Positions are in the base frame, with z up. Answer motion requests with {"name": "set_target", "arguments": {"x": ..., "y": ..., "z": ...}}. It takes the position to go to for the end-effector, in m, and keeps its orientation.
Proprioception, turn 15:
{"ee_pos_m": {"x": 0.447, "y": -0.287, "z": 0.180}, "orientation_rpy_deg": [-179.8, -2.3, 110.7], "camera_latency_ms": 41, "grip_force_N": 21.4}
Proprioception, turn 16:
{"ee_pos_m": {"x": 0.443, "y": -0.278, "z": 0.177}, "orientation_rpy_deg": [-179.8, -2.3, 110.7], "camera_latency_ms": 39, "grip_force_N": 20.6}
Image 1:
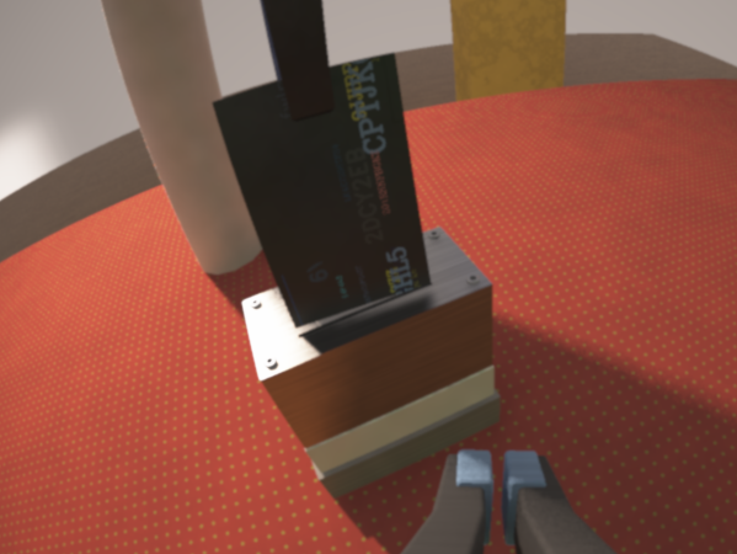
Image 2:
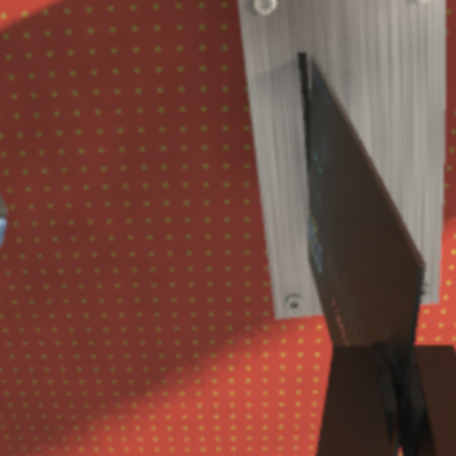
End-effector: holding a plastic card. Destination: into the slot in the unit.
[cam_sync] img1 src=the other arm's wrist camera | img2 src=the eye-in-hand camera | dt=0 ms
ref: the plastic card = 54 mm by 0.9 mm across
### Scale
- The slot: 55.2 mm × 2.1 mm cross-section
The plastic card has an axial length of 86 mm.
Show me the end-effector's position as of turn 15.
{"x": 0.447, "y": -0.287, "z": 0.180}
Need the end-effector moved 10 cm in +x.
{"name": "set_target", "arguments": {"x": 0.543, "y": -0.278, "z": 0.177}}
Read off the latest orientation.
[-179.8, -2.3, 110.7]
